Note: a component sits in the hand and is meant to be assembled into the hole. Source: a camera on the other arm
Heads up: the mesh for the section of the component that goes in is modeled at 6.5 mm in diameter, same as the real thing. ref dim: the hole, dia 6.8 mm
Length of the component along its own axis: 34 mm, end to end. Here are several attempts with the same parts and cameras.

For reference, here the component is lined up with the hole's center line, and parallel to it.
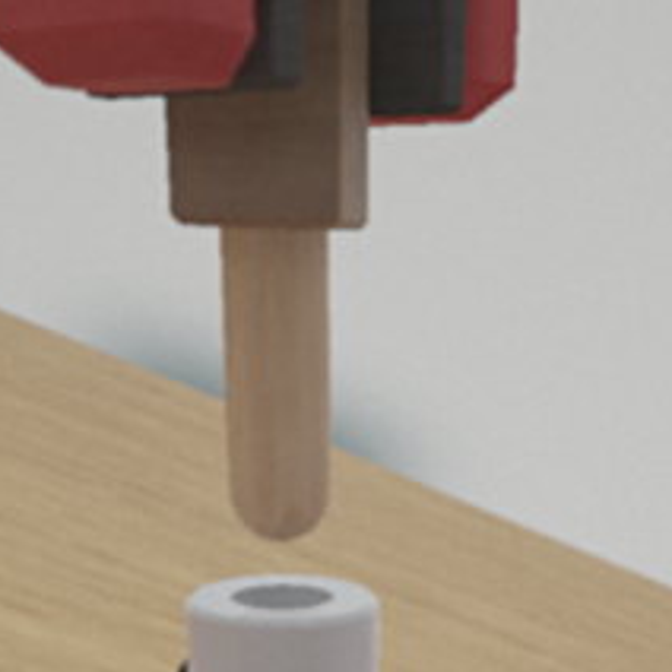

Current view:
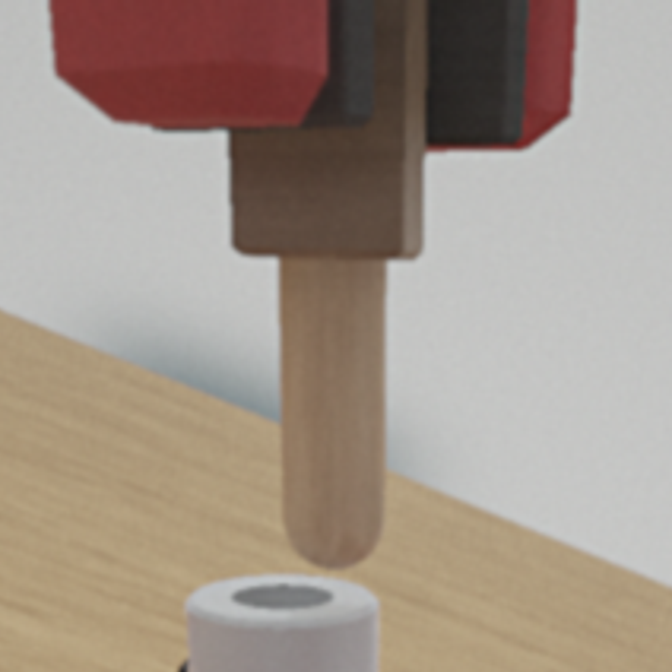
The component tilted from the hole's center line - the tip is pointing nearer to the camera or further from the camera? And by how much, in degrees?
nearer, 1°
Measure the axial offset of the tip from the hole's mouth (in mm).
2.1 mm

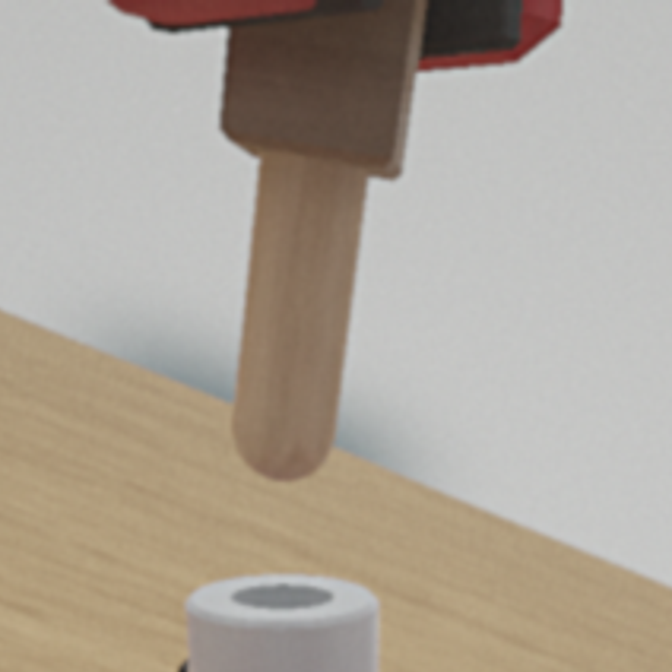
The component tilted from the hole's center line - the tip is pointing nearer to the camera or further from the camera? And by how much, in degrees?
nearer, 1°
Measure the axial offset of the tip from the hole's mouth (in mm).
7.5 mm

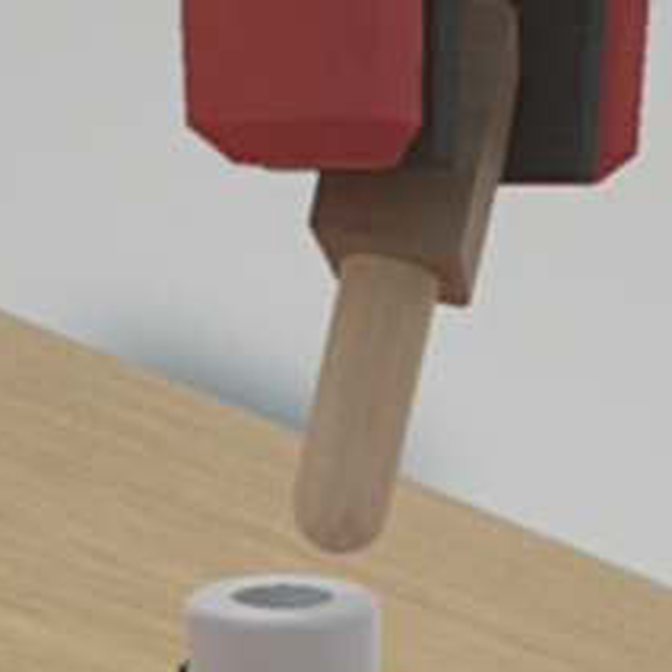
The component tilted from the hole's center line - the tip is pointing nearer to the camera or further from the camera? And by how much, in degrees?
nearer, 17°
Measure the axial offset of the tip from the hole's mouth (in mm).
2.5 mm
